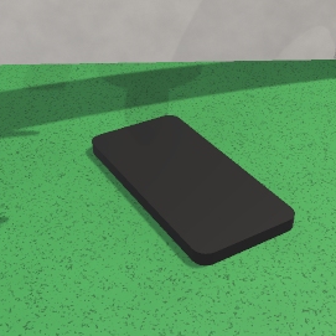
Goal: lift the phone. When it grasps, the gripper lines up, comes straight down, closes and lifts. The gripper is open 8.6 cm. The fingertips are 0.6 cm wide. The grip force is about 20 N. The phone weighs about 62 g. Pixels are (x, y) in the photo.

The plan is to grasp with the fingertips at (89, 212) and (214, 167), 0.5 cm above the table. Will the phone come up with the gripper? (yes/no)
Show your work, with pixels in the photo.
Way in: a finger hits the phone at (212, 162).
Answer: no
